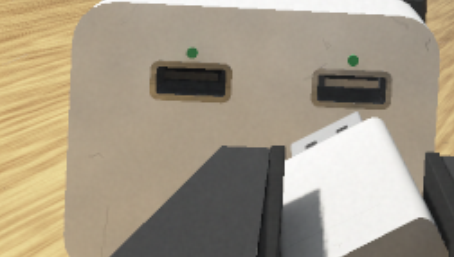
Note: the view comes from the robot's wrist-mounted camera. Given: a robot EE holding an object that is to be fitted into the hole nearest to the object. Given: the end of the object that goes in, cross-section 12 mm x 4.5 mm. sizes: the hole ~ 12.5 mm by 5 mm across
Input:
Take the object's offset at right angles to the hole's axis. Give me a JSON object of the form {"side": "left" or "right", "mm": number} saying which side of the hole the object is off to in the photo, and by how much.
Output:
{"side": "left", "mm": 4.5}

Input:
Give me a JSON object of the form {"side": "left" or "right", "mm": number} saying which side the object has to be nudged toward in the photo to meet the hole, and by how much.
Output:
{"side": "right", "mm": 4.5}

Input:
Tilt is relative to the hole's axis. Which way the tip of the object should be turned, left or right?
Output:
It should be turned to the right.

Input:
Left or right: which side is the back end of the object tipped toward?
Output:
Right

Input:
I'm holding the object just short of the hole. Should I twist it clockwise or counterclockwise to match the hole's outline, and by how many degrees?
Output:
Clockwise, 29 degrees.

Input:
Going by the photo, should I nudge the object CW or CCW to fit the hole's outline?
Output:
Nudge it 29° CW.

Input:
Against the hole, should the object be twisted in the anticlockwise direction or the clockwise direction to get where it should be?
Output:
clockwise

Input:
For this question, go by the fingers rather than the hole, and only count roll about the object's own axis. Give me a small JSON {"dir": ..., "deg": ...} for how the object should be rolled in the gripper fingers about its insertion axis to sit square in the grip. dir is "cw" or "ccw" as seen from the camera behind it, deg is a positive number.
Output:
{"dir": "cw", "deg": 29}

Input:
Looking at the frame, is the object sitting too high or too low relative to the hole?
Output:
Too low

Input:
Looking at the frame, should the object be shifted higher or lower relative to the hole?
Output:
Higher
